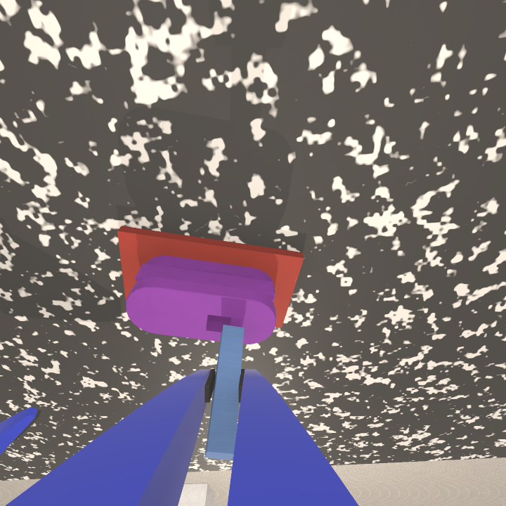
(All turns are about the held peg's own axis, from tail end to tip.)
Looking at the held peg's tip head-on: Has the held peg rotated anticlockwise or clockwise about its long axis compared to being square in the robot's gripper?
Anticlockwise
